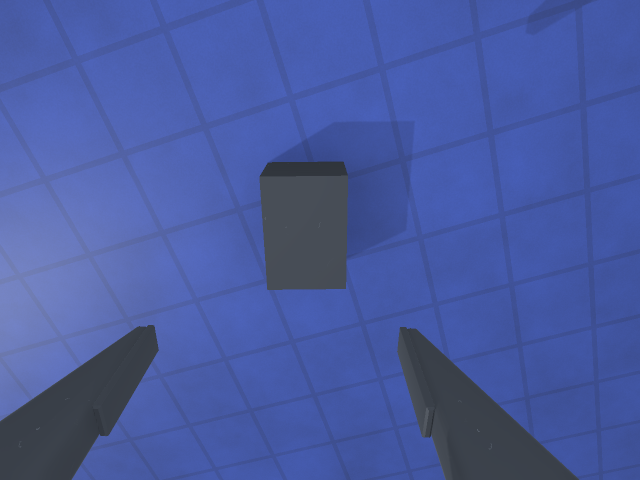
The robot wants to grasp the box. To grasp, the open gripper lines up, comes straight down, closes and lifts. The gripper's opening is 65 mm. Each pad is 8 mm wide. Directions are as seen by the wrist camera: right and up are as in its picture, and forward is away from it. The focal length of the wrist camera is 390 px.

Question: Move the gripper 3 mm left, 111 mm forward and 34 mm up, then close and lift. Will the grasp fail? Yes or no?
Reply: No

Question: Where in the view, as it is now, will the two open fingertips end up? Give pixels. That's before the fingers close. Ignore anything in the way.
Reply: [234, 226] and [352, 227]

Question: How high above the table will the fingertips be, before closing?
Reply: 22 mm

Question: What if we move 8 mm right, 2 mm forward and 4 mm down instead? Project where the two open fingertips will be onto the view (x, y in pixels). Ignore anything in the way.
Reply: [187, 350] and [424, 352]

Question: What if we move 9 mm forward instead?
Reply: [170, 329] and [391, 330]
